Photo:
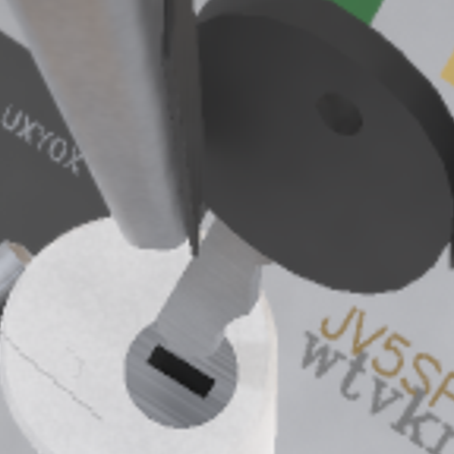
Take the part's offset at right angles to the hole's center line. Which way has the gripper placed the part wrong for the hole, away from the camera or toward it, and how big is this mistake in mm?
Away from the camera, 1.0 mm.
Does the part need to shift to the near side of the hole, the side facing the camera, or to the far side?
near
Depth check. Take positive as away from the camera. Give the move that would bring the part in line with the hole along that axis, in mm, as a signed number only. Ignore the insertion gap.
-1.0
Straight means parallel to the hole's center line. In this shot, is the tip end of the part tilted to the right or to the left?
It's tilted to the left.
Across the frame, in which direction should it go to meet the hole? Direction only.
left
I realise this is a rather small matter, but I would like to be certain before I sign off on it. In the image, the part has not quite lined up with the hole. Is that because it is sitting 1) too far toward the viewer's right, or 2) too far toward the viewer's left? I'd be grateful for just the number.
1
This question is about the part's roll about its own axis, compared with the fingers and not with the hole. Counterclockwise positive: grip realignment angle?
+27°
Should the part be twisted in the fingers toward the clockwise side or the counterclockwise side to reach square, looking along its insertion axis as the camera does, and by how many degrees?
the counterclockwise side, 27 degrees
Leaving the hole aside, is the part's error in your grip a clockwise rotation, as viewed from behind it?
Yes
